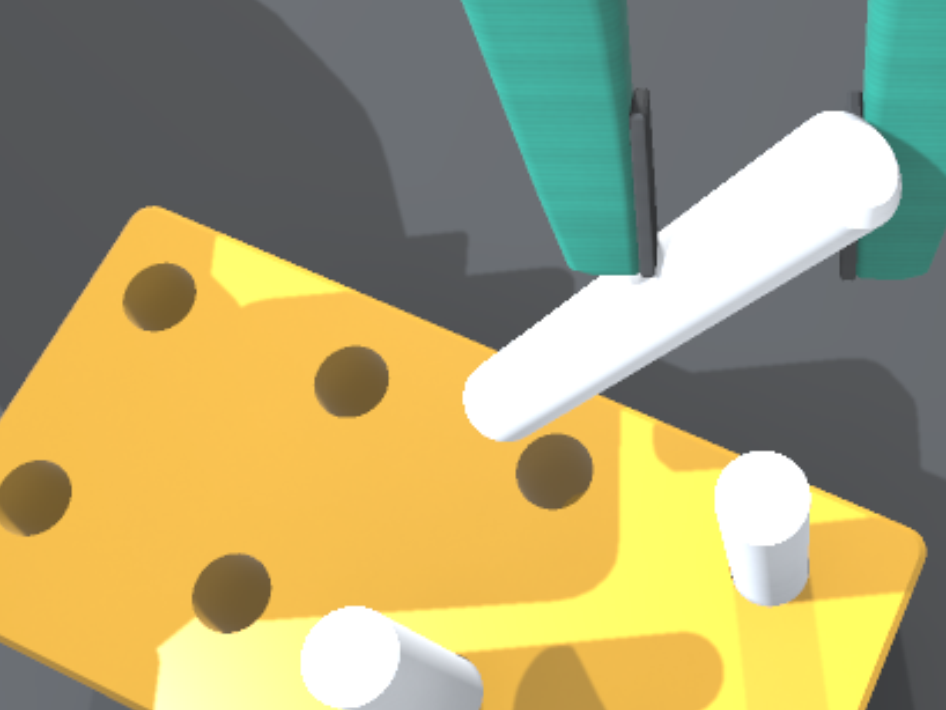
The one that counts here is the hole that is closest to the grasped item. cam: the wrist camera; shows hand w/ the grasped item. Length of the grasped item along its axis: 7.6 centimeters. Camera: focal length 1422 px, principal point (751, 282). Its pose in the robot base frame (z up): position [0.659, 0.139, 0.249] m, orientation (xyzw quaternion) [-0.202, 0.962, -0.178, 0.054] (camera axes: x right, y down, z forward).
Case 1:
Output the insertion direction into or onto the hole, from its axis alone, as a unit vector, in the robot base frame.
[0.00, 0.00, -1.00]
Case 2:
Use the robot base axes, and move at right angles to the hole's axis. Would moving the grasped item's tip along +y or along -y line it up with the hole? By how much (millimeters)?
1.2 mm +y
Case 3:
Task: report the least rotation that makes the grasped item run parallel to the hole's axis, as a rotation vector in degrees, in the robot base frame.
[-13, 30, 0]
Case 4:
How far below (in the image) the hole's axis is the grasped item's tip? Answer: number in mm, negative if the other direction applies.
-2.7
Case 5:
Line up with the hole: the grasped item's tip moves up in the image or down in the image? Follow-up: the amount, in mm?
2.7 mm down
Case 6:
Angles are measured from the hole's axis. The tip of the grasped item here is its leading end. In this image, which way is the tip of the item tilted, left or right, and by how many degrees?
Left, 32 degrees
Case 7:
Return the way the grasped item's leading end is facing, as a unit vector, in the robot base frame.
[0.49, 0.22, -0.84]
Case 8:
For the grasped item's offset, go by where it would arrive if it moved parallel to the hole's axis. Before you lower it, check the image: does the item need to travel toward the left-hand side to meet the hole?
No
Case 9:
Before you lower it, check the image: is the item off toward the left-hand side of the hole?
Yes
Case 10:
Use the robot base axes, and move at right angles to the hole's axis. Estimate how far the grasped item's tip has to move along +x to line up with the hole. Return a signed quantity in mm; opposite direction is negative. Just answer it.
-3.9
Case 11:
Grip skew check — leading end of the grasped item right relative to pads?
no
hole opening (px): (554, 471)
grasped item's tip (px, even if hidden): (499, 403)
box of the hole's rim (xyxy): [516, 433, 593, 509]
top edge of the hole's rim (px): (556, 433)
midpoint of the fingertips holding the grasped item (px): (748, 264)
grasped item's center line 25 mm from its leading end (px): (585, 346)
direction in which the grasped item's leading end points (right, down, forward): [-0.51, 0.32, 0.80]
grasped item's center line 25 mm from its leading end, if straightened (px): (453, 335)
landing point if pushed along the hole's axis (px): (533, 452)
